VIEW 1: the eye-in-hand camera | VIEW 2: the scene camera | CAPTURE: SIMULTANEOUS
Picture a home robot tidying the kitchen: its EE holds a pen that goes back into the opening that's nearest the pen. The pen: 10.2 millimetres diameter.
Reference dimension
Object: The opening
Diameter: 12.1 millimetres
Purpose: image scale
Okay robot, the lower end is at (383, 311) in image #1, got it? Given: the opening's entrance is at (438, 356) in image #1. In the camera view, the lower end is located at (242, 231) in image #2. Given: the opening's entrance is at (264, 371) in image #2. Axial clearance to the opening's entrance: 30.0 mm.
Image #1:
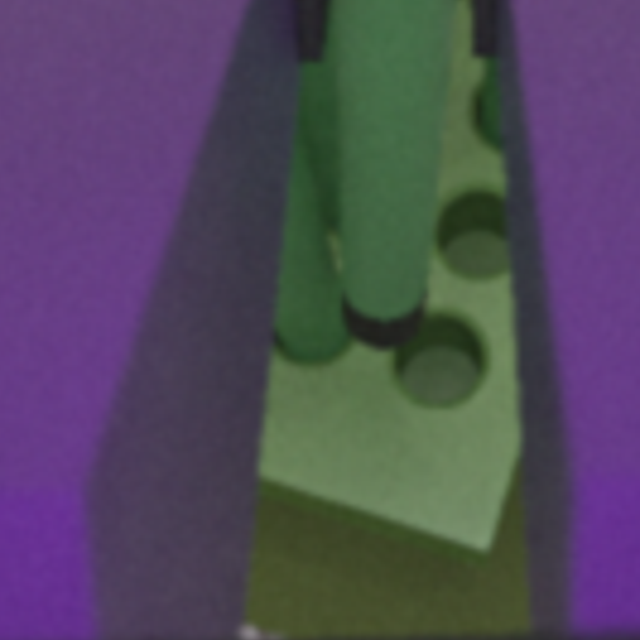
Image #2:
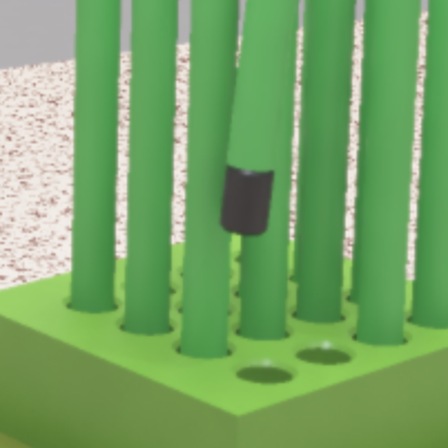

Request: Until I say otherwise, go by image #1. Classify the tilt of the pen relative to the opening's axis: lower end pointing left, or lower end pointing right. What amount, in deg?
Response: 3° left
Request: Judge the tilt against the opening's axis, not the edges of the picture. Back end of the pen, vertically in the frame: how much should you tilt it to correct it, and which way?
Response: 5°, down
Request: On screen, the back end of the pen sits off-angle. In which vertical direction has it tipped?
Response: Up
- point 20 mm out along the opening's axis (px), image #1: (436, 328)
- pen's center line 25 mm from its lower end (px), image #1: (386, 246)
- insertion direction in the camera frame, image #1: [0.00, 0.38, 0.93]
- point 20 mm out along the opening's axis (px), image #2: (268, 281)
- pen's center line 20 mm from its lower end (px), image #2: (254, 138)
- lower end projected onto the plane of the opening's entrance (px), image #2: (238, 365)
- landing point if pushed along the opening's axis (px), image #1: (392, 356)
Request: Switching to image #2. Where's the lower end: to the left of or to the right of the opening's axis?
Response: left
